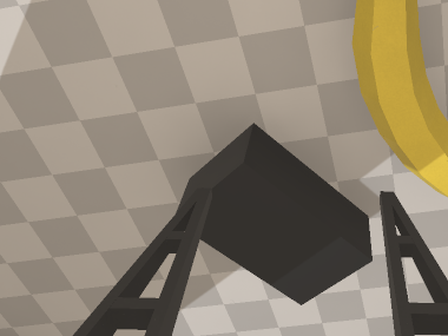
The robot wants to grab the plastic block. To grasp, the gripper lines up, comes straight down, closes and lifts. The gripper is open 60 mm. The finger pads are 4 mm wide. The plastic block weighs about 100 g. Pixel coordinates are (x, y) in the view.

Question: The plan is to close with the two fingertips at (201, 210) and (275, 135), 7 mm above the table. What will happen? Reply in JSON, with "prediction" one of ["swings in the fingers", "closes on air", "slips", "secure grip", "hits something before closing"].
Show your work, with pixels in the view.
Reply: Way in: clear.
The fingers overlap it by 23 mm from their tips.
Width at the pads: 48 mm
Once gripped, the pads press on it about 5° from head-on.
Weight: about 100 g
Center of mass: (278, 218), 28 mm horizontally from the middle of where it's gripped
The pads can hold that.
Answer: {"prediction": "secure grip"}
